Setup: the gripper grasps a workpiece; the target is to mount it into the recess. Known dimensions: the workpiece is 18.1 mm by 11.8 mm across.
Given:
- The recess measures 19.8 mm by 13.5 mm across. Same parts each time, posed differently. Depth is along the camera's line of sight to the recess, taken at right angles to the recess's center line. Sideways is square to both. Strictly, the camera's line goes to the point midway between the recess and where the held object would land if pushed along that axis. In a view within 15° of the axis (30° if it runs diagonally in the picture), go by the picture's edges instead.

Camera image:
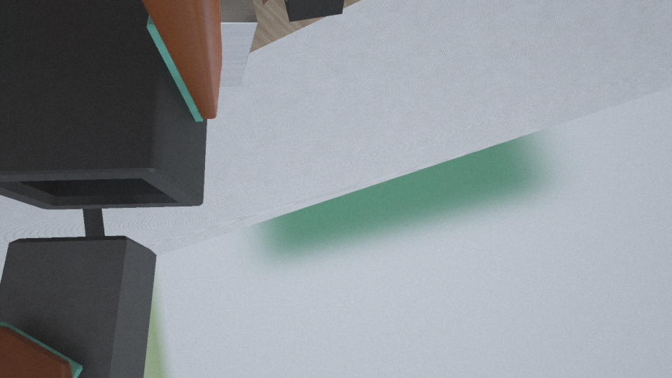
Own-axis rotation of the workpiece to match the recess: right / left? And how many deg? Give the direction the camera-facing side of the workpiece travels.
0°

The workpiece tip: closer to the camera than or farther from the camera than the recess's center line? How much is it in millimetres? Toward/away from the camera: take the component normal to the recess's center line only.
farther, 5 mm

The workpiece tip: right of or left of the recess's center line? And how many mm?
0 mm

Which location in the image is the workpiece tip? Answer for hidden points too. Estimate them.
(88, 244)

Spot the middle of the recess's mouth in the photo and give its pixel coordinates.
(92, 193)

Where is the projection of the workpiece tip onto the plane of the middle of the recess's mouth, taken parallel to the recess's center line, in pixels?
(93, 199)

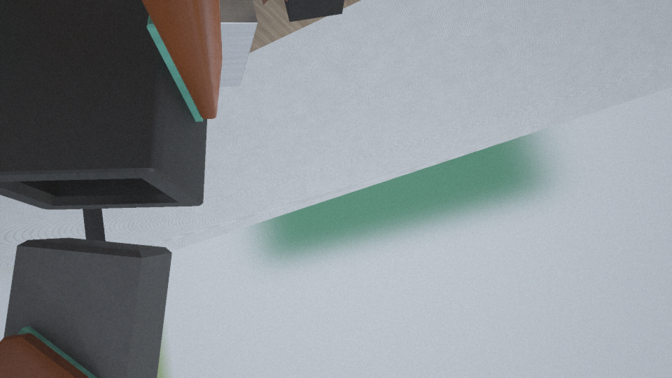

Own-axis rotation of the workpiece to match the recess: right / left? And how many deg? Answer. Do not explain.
0°

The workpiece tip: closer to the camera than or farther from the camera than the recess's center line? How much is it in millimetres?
closer, 1 mm

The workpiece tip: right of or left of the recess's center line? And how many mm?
right, 2 mm

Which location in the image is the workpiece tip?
(101, 243)

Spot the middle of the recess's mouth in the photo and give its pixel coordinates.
(92, 193)

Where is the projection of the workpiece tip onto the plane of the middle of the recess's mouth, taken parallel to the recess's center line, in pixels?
(106, 192)
